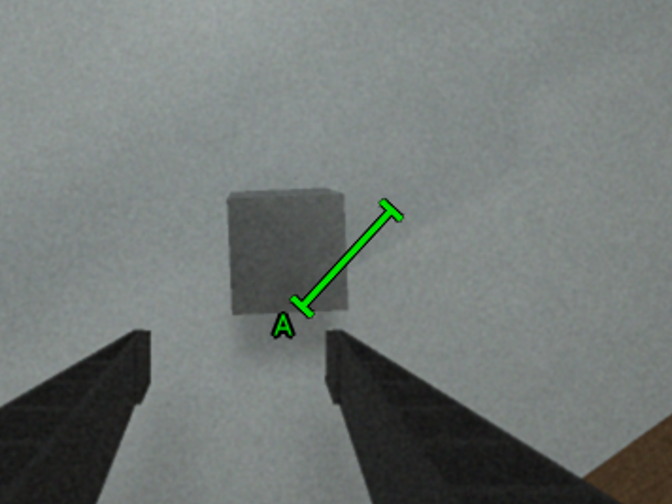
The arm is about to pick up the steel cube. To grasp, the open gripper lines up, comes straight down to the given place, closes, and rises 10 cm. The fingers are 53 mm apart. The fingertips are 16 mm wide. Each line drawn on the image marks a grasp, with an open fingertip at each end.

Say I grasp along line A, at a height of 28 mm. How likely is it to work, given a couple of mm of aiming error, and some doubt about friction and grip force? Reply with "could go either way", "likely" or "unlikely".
unlikely
